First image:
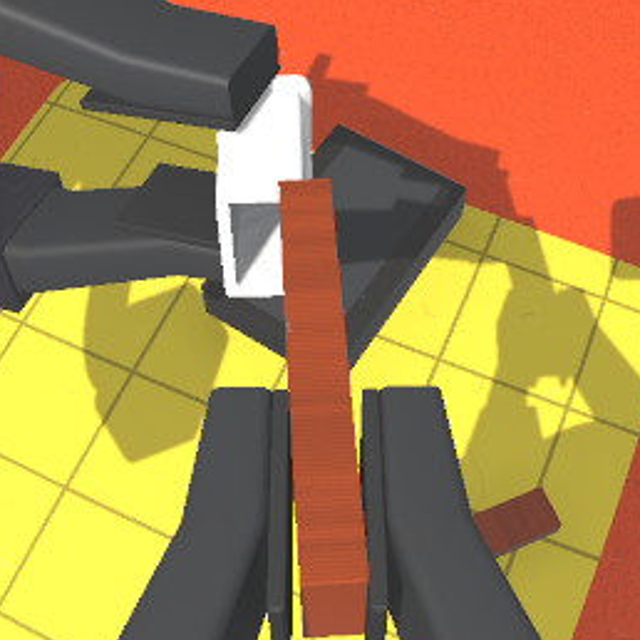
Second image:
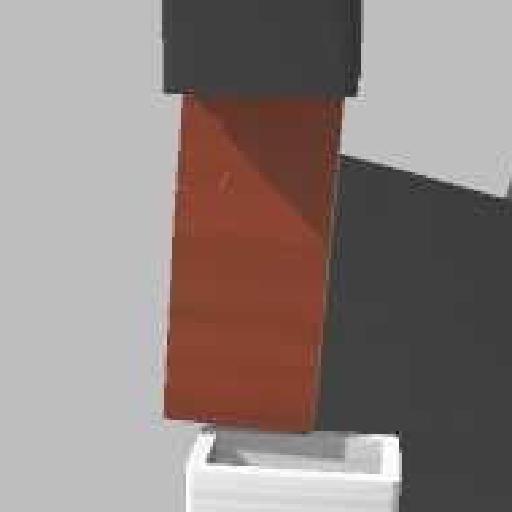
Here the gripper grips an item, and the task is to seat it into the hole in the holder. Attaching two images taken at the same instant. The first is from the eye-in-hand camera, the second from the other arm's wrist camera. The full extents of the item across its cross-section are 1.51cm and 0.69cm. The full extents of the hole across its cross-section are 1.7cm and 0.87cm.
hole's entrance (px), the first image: x=263, y=247
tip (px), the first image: x=305, y=218
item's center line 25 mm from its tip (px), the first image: x=315, y=365
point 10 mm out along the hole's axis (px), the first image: x=262, y=298
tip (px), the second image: x=240, y=416
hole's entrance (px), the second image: x=296, y=452
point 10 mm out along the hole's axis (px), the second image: x=300, y=355
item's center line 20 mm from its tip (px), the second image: x=255, y=226
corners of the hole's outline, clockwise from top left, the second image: x=217, y=431, x=382, y=440, x=382, y=474, x=205, y=463
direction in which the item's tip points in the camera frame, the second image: [-0.08, 0.93, 0.35]
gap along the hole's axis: 1.1 mm
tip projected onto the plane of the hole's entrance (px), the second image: x=240, y=426
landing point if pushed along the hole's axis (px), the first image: x=304, y=213

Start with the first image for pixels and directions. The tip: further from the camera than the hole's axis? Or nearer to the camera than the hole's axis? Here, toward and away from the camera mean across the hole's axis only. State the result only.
nearer

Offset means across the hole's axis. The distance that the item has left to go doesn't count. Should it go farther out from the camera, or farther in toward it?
Farther out from the camera, 6.4 mm.

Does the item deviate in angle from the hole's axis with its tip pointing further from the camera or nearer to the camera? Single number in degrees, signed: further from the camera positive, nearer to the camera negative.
-3

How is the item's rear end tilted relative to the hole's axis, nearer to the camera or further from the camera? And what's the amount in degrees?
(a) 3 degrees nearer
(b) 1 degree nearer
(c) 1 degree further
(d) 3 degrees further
d

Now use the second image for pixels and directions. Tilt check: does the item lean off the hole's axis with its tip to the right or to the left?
left

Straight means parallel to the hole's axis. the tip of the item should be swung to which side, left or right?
right
